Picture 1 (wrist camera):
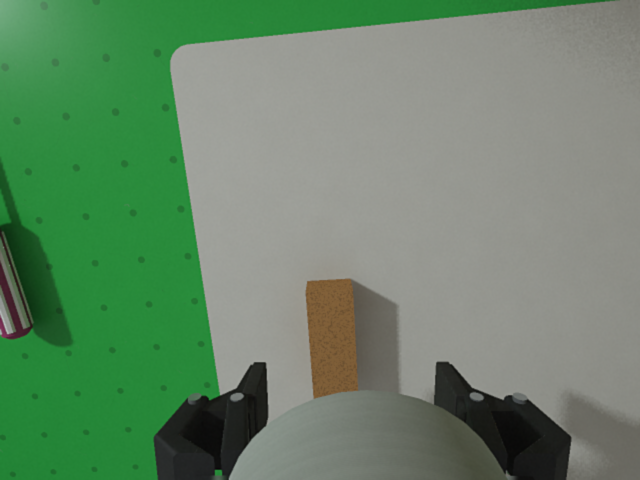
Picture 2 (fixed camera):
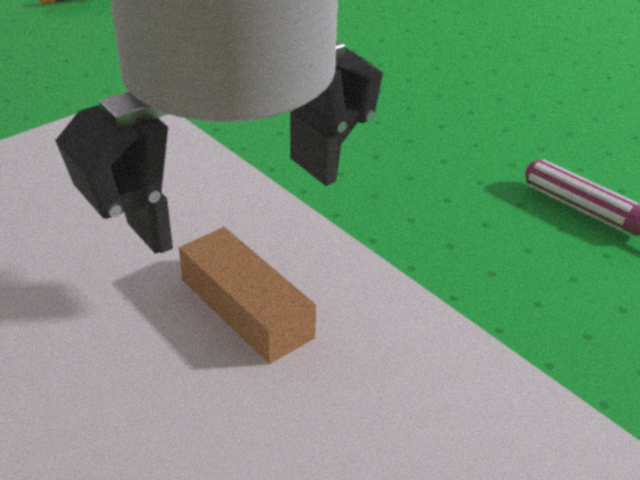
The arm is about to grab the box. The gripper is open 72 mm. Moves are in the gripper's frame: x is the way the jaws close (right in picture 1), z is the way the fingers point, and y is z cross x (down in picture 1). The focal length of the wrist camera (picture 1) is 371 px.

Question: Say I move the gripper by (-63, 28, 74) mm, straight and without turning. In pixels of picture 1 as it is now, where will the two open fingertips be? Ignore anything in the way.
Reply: (190, 362) and (301, 361)

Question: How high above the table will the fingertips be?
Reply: -4 mm

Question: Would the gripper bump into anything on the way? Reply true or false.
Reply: true

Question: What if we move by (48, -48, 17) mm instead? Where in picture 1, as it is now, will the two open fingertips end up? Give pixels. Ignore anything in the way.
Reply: (375, 271) and (535, 270)

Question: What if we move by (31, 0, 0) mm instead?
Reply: (339, 389) and (507, 389)

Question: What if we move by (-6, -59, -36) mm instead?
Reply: (223, 283) and (457, 282)

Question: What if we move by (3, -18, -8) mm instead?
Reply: (270, 359) and (449, 359)

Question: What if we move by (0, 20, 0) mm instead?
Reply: (269, 430) and (432, 431)
